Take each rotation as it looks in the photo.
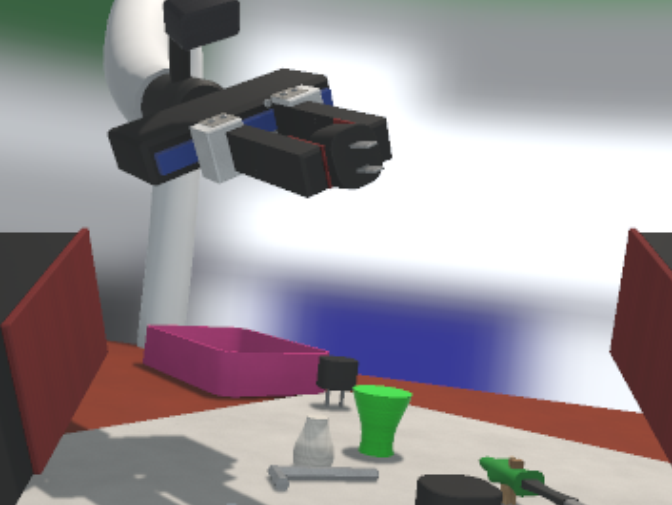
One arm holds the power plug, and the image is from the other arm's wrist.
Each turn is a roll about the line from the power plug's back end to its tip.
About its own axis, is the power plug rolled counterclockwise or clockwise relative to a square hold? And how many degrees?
0°
